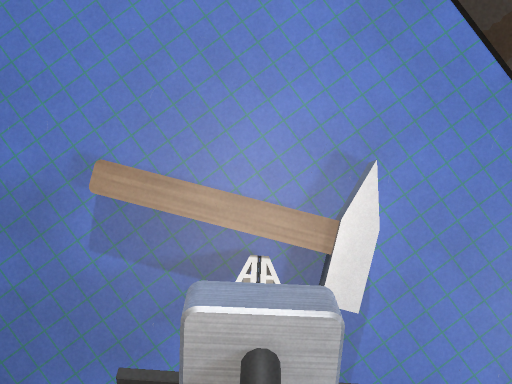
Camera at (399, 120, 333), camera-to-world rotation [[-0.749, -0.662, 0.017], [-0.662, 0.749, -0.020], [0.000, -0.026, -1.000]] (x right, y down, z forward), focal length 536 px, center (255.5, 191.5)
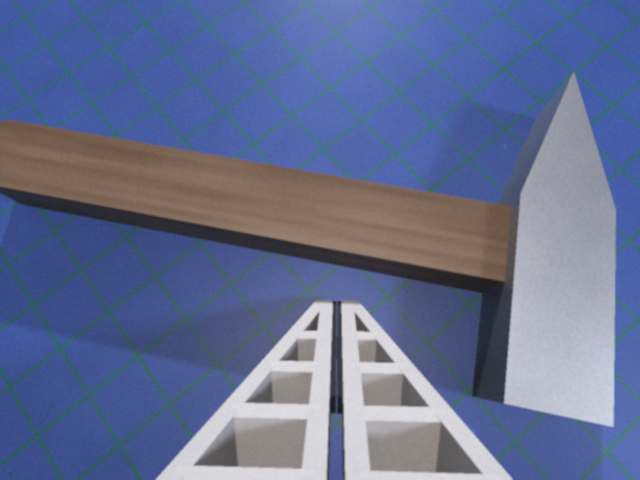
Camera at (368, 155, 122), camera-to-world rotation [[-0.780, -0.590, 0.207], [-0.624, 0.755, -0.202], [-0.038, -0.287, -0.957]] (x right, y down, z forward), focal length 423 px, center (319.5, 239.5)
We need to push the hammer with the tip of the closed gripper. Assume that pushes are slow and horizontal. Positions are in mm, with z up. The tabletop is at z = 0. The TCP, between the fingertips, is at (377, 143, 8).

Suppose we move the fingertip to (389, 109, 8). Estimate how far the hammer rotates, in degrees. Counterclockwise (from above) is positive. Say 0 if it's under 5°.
-26

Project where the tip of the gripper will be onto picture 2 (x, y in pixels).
(376, 191)

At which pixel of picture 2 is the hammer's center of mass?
(509, 260)

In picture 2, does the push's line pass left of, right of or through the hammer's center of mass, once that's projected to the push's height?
Left of it
